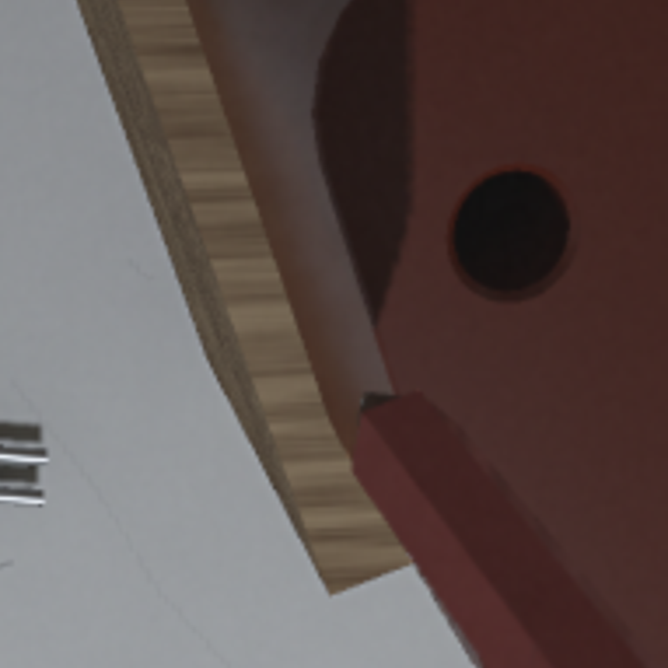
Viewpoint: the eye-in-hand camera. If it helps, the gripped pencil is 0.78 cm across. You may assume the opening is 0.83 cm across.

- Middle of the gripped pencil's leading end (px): [366, 397]
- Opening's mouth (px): [513, 233]
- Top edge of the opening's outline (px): [515, 172]
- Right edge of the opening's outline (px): [571, 230]
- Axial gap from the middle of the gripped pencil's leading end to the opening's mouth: 2.3 mm
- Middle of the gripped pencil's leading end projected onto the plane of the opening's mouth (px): [360, 386]

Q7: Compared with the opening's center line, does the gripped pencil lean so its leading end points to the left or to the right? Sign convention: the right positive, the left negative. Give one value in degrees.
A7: 0

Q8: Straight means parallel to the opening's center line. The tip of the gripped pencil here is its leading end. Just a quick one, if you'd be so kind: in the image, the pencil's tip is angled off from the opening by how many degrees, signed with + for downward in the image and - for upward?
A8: +2°

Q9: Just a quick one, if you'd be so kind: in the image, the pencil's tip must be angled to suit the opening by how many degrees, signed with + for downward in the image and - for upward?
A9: -2°

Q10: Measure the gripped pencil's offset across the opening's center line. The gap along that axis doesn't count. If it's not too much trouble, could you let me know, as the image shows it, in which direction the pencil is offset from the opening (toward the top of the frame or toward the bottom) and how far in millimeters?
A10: Toward the bottom of the frame, 10.0 mm

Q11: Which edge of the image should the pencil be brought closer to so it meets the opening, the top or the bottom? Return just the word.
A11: top
